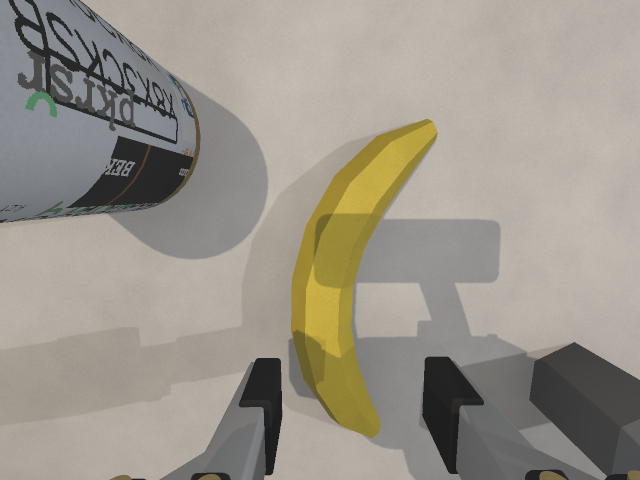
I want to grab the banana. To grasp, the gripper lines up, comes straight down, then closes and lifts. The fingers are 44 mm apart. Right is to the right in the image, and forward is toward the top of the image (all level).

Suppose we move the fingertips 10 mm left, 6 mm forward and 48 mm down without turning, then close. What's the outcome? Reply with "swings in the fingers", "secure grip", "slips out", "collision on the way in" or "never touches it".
secure grip
